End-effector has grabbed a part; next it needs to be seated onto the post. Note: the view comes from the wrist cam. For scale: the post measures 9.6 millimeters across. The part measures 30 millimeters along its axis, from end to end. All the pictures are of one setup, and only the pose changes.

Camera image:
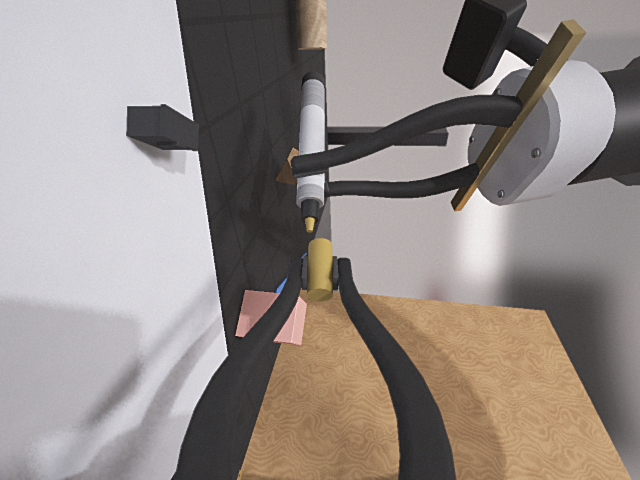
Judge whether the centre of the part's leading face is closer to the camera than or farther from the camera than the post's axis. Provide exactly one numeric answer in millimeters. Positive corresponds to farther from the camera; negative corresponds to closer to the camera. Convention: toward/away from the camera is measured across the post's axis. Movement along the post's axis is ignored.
+11.8

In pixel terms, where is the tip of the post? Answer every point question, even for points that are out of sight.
(309, 231)

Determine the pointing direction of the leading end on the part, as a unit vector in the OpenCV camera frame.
[0.01, -0.78, 0.63]

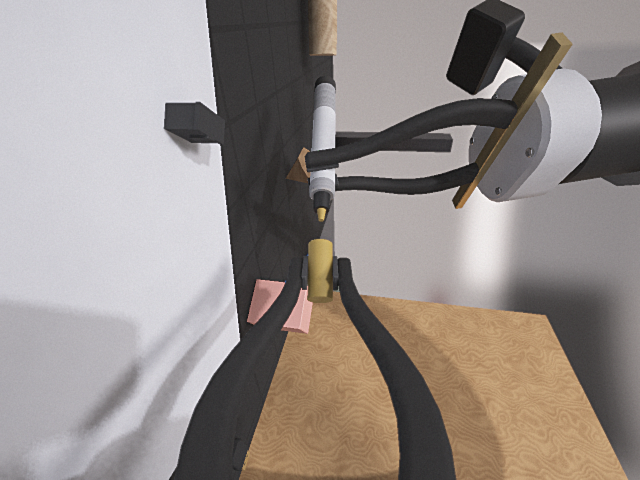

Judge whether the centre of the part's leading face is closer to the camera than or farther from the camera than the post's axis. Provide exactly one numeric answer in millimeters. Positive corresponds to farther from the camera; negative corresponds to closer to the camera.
0.0

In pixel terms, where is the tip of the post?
(321, 220)

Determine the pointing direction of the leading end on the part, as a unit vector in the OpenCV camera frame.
[0.01, -0.90, 0.44]

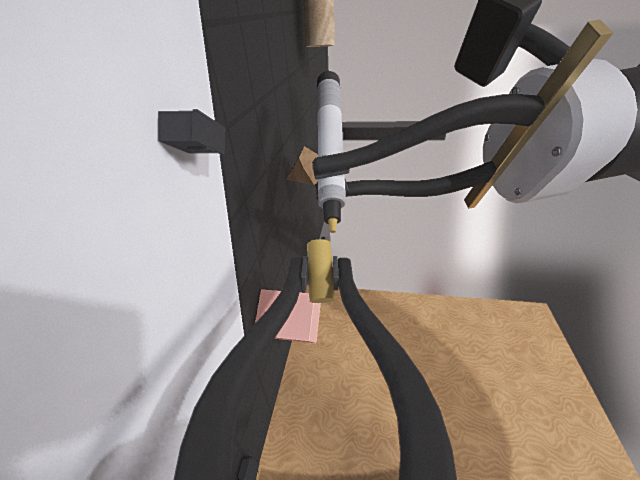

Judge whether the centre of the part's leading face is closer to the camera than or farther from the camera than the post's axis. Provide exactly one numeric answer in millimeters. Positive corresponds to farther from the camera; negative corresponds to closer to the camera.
+7.7

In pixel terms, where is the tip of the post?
(332, 231)

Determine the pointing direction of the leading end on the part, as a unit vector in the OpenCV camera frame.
[-0.06, -0.92, 0.38]

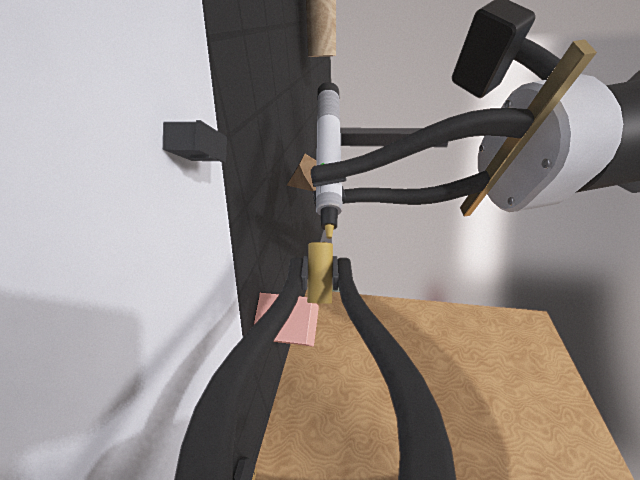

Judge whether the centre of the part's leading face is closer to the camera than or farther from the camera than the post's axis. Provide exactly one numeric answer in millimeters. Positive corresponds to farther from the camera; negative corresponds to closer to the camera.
-0.5

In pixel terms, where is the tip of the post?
(329, 237)

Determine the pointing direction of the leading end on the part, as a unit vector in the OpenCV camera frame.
[0.02, -0.99, 0.12]

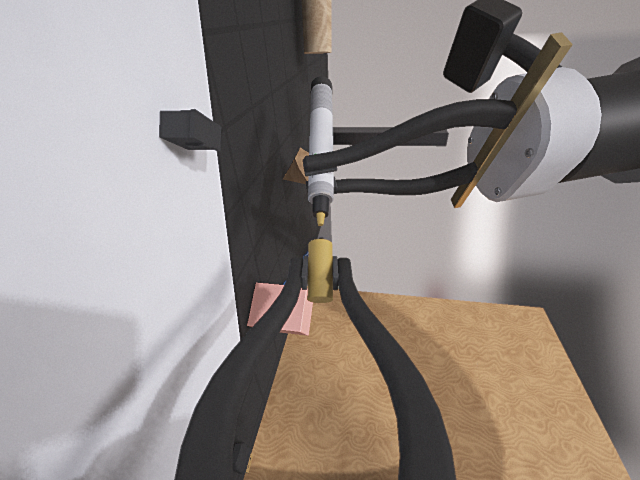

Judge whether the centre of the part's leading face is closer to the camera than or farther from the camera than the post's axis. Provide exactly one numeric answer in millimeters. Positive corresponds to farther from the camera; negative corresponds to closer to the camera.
0.0

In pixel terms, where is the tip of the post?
(320, 224)

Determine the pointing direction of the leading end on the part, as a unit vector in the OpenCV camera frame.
[0.01, -0.90, 0.44]

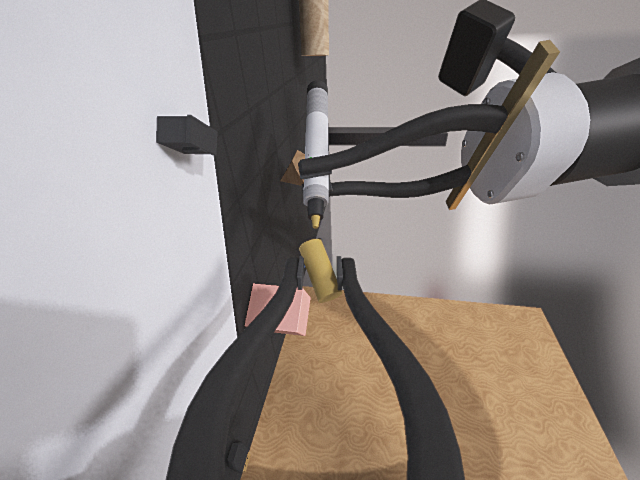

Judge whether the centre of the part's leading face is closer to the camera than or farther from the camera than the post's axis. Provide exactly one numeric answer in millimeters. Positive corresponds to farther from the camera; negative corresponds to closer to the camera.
-3.0

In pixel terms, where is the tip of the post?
(315, 227)

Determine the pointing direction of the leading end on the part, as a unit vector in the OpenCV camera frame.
[-0.34, -0.85, 0.41]

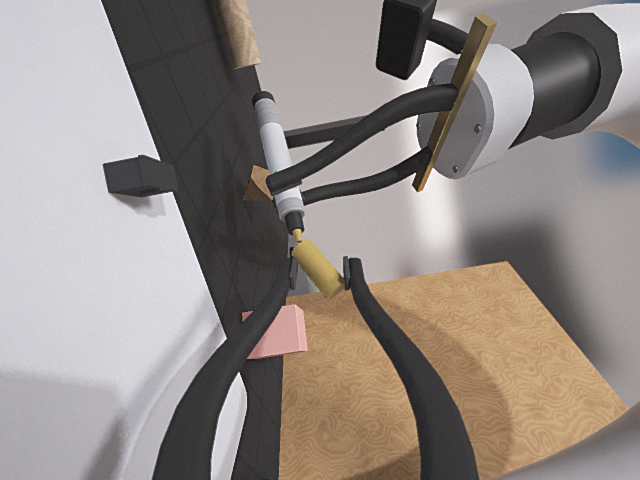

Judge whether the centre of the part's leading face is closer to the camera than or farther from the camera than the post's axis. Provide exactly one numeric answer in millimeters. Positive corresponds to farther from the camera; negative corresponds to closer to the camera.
+0.4

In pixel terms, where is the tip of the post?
(299, 241)

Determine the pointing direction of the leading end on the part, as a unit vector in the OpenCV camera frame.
[-0.62, -0.70, 0.36]

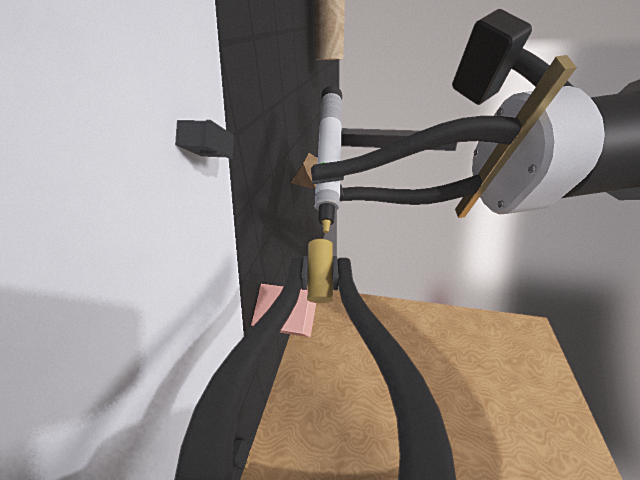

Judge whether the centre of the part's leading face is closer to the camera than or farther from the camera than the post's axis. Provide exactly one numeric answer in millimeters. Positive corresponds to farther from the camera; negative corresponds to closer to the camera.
-6.4

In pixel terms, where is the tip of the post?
(325, 231)

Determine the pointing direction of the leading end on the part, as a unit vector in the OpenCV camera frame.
[0.01, -0.90, 0.44]
